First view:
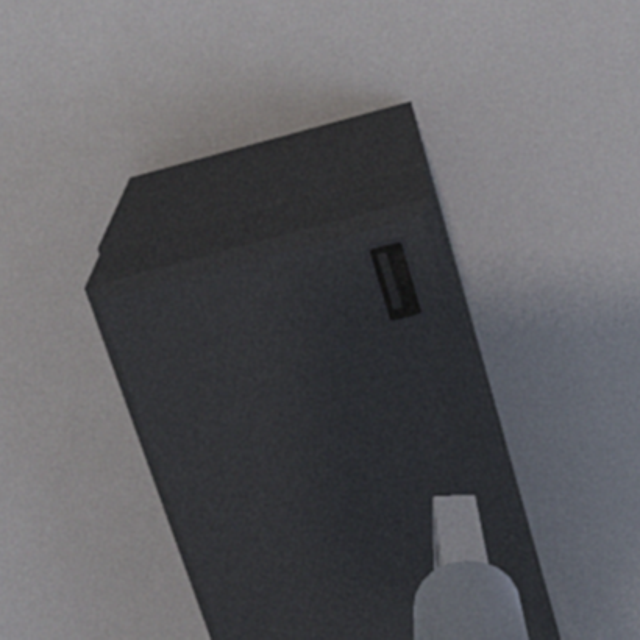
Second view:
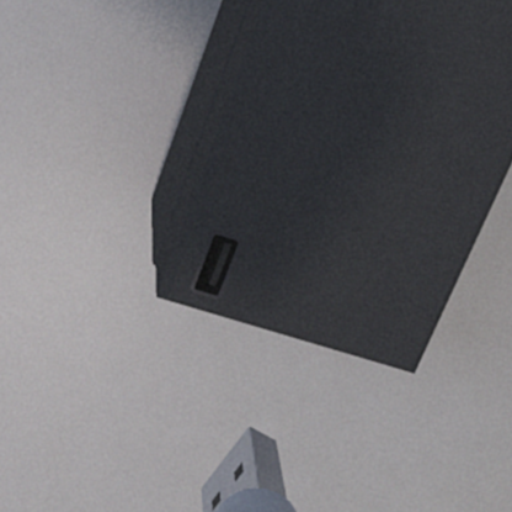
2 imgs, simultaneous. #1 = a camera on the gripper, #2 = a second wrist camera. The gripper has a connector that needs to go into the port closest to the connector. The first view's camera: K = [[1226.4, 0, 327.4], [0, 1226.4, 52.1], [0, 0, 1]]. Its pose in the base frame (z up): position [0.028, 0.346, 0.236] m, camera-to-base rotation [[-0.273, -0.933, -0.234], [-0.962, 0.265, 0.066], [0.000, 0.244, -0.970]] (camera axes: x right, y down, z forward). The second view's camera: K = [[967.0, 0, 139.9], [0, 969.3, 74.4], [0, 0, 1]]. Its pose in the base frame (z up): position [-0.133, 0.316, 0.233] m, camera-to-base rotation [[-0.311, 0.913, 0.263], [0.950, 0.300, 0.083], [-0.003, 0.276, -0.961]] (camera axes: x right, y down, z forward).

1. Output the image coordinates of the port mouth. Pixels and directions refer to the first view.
x=395, y=281

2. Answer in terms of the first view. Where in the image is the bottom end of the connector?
x=454, y=544

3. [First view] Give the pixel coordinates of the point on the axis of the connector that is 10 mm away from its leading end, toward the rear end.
x=464, y=607

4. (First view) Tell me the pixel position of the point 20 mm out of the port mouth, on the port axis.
x=403, y=342

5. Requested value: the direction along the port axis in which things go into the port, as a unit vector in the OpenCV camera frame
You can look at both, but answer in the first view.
[0.00, -0.24, 0.97]

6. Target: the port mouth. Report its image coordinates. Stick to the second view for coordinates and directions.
x=216, y=265

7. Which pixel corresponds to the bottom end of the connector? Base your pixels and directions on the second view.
x=238, y=464

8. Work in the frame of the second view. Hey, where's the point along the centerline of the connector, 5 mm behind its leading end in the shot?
x=241, y=490

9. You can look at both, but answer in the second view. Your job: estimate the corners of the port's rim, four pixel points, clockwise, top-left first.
x=214, y=233, x=239, y=241, x=217, y=296, x=193, y=288

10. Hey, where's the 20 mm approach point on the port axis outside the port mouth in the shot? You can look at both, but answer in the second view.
x=224, y=317

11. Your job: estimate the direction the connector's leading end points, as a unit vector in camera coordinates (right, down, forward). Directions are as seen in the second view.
[0.01, -0.30, 0.96]

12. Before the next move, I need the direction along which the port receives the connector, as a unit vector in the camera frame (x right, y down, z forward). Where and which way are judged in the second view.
[0.00, -0.28, 0.96]

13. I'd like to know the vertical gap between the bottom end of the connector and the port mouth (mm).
62.9 mm

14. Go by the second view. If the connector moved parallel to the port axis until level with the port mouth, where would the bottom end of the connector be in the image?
x=208, y=252

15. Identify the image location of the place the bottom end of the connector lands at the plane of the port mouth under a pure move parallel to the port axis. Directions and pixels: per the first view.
x=413, y=289

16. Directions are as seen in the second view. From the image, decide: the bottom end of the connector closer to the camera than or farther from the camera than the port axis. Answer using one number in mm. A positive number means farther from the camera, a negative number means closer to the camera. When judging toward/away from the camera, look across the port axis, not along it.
-2.9

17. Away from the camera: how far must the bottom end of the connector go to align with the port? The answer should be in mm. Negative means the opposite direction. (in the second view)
2.9

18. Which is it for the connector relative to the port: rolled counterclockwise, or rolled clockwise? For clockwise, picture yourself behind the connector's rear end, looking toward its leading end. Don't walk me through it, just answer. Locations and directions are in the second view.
Clockwise

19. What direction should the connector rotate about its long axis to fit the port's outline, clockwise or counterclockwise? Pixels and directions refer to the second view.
Counterclockwise

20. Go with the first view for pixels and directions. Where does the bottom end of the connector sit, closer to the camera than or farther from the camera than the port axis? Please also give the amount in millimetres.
Farther, 1.8 mm

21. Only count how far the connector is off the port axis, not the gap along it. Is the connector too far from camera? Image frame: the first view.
Yes
